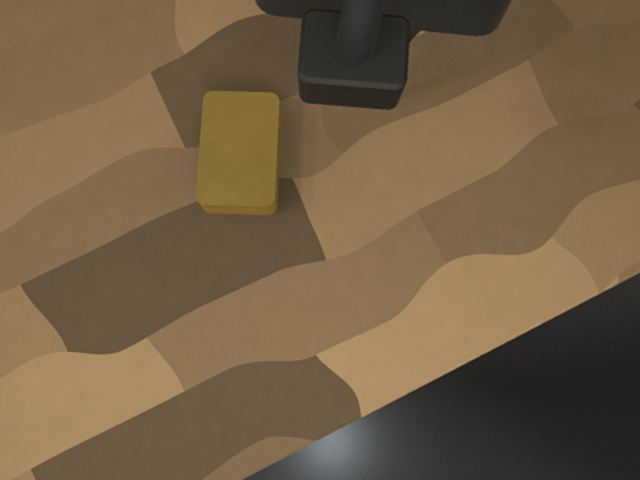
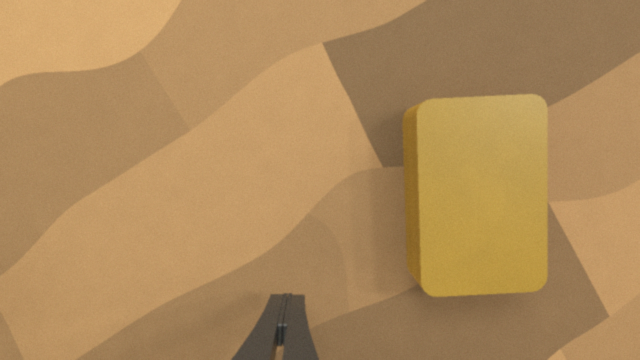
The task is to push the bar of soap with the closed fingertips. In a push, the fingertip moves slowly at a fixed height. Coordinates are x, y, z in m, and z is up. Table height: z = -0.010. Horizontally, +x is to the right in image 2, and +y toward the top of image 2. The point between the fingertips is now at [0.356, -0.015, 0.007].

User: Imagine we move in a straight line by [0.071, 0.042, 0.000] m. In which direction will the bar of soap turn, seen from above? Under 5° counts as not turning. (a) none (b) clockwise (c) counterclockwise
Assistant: a
